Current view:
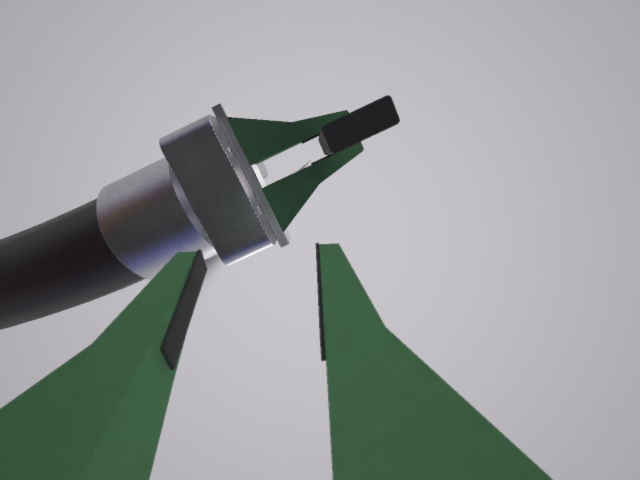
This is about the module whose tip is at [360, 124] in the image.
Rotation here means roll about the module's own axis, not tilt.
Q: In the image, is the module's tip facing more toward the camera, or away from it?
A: Toward
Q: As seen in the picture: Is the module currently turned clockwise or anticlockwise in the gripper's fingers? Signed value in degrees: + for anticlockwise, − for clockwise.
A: 0.0
